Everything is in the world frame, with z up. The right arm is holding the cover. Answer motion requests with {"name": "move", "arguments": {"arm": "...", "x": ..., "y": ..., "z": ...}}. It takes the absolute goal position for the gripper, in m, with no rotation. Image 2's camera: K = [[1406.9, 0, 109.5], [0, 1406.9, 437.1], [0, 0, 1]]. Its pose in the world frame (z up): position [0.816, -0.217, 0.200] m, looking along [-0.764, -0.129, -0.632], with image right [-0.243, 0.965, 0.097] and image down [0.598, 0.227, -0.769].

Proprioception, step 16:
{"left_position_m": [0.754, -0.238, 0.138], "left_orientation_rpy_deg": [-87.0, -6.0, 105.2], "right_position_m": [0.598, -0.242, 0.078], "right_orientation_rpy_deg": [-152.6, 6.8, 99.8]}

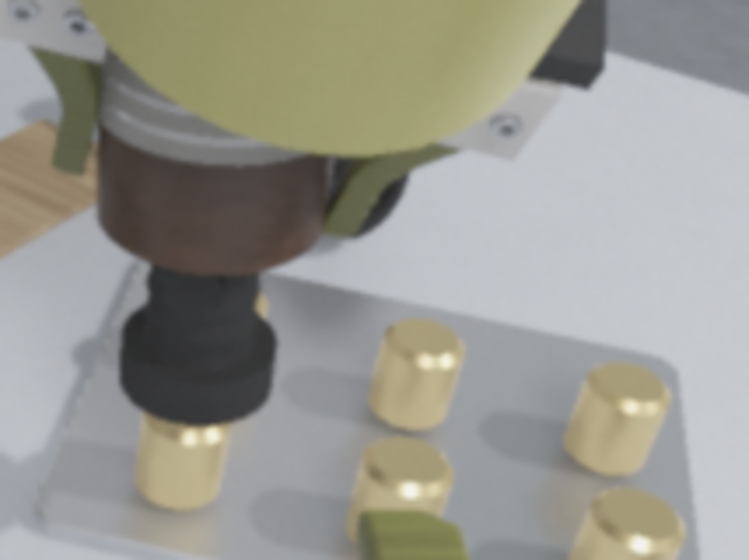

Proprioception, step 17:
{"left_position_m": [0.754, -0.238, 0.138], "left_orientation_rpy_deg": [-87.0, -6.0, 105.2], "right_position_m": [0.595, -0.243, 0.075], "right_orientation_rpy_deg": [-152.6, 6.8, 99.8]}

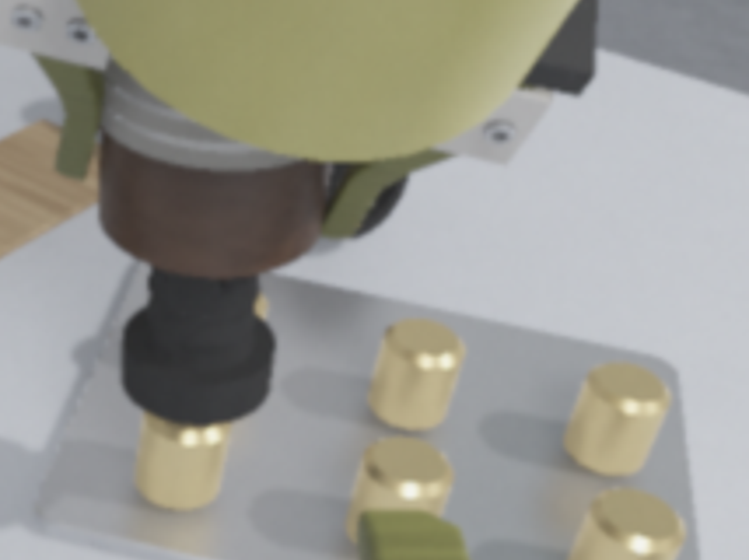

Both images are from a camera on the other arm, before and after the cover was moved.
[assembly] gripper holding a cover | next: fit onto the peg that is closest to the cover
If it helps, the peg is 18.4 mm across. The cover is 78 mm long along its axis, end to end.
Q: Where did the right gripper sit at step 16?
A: [0.598, -0.242, 0.078]
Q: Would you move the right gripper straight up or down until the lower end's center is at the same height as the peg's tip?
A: {"name": "move", "arguments": {"arm": "right", "x": 0.595, "y": -0.243, "z": 0.063}}
